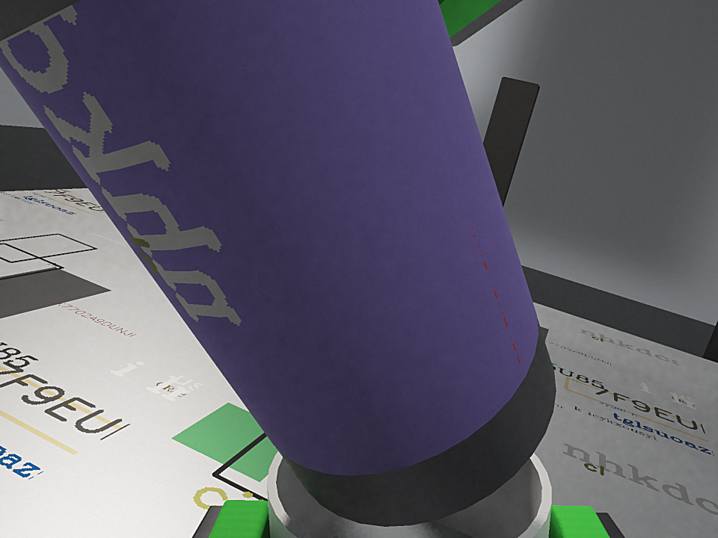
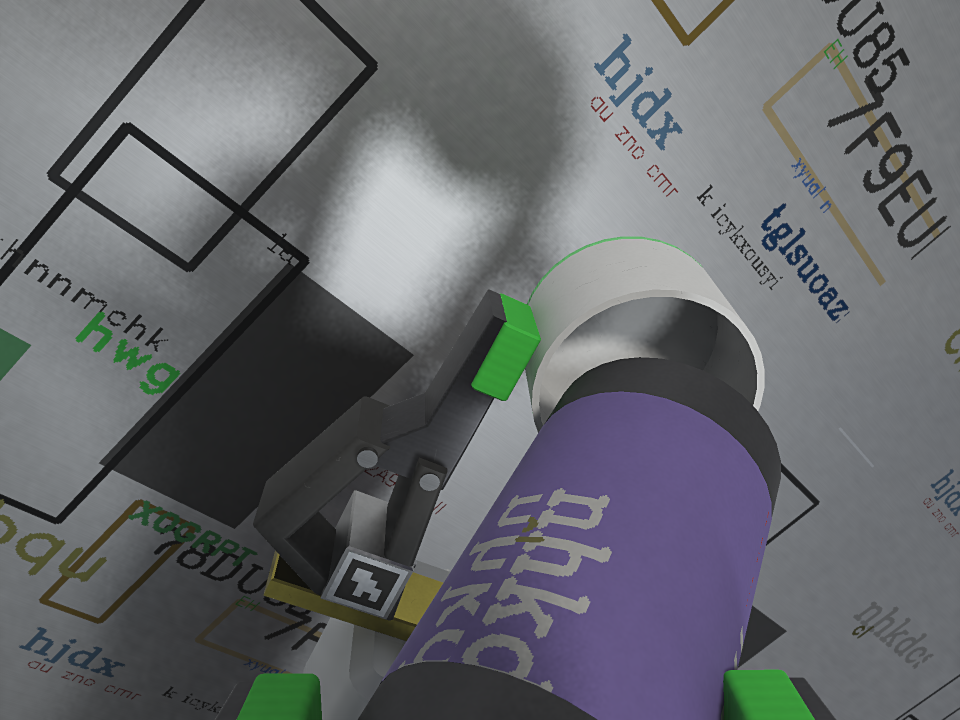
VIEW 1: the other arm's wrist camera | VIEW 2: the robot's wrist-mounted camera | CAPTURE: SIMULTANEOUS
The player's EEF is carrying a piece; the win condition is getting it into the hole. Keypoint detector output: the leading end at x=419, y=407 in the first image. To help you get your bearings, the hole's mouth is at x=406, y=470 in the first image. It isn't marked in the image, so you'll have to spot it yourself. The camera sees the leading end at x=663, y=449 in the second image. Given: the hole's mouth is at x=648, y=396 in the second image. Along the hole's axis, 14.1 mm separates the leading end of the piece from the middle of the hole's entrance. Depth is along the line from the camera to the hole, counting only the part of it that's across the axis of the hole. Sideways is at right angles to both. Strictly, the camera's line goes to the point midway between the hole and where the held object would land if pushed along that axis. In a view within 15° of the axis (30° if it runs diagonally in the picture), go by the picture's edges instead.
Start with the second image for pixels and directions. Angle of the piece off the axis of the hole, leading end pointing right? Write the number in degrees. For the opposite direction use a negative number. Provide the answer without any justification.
27
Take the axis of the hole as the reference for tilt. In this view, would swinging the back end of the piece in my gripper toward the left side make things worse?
Yes
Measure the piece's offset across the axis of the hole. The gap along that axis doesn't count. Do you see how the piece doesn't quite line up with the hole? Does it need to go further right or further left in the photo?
It needs to go further right.
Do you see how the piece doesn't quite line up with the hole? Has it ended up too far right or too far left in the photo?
It's ended up too far left.
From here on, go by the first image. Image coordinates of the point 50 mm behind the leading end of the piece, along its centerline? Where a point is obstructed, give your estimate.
x=286, y=141
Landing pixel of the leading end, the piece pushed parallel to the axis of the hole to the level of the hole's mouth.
x=418, y=481
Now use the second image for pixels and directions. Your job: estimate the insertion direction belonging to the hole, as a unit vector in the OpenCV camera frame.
[-0.03, -0.48, 0.88]
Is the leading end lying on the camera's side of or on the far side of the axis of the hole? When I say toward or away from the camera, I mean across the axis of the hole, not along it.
Far side
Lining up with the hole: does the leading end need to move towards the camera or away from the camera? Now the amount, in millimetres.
Towards, 3.4 mm
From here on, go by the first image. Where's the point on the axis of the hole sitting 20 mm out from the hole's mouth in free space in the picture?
x=408, y=366
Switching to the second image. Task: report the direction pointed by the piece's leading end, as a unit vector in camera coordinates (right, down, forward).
[0.42, -0.52, 0.75]
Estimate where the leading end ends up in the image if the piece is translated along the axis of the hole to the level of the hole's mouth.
x=647, y=411
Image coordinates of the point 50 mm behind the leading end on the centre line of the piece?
x=579, y=647
